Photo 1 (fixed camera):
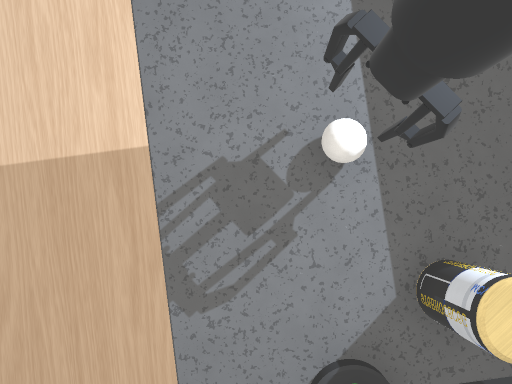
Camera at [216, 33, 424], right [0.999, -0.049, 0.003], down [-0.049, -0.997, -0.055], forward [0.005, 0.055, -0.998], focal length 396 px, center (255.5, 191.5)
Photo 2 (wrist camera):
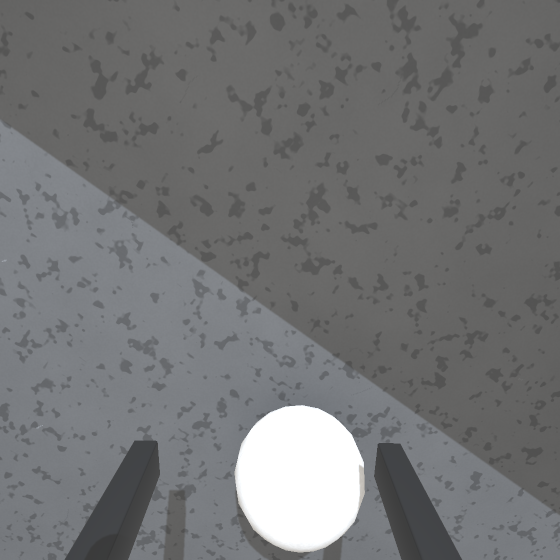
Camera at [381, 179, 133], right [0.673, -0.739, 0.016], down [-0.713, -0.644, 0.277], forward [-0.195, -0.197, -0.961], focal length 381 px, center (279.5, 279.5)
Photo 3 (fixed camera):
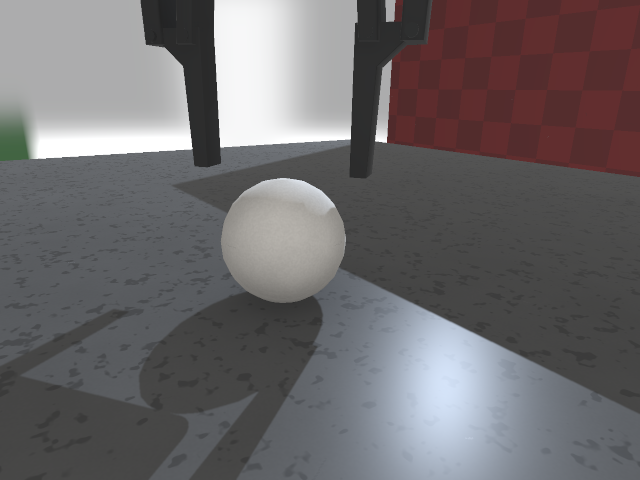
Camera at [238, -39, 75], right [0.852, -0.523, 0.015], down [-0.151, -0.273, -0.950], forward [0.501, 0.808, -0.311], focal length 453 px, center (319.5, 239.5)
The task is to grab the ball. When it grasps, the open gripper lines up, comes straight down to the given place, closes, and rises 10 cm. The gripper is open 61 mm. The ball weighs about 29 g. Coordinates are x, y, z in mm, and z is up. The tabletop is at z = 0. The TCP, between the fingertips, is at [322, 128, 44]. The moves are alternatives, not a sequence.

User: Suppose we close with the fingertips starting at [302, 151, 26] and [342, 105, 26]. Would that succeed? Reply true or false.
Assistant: false

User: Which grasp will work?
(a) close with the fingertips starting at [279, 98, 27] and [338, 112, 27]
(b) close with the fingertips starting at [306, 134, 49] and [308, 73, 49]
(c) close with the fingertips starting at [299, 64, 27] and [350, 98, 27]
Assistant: (a)

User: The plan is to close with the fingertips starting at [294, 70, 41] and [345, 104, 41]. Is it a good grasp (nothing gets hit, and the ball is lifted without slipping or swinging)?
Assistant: No

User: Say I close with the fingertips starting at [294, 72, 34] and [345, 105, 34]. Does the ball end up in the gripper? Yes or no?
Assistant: No

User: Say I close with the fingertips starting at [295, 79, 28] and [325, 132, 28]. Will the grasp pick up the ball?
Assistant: Yes.

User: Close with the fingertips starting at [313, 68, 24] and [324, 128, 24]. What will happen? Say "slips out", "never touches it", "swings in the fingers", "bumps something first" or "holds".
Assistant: holds
